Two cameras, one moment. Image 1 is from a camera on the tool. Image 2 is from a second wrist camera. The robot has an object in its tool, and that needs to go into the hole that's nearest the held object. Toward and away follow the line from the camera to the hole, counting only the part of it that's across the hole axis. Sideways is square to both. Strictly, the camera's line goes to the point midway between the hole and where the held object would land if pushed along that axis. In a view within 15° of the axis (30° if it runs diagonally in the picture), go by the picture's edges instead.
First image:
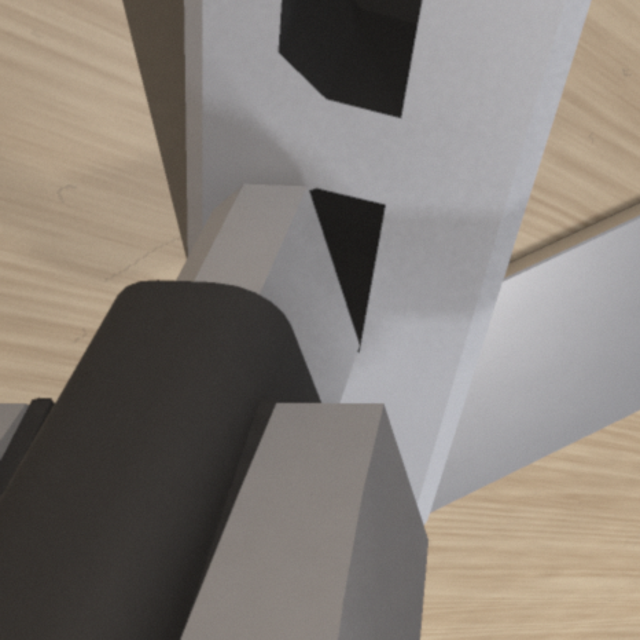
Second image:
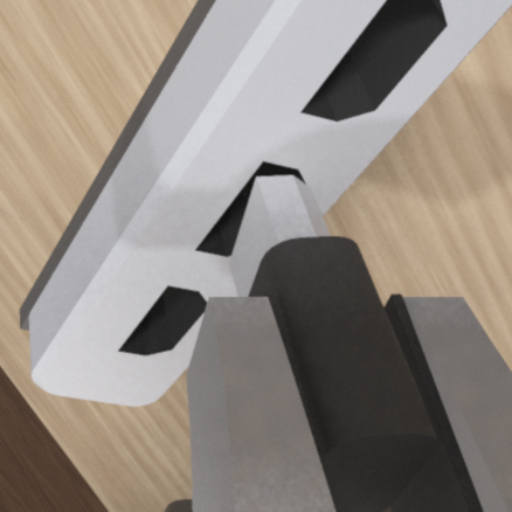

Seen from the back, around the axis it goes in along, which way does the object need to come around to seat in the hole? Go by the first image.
Clockwise

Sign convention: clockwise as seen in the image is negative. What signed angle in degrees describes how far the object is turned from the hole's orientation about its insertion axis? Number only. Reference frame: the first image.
18

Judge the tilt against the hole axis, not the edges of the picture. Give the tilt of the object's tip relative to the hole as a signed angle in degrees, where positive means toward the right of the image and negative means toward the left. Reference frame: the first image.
+2°

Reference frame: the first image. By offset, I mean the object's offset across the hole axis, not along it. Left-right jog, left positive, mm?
-2 mm
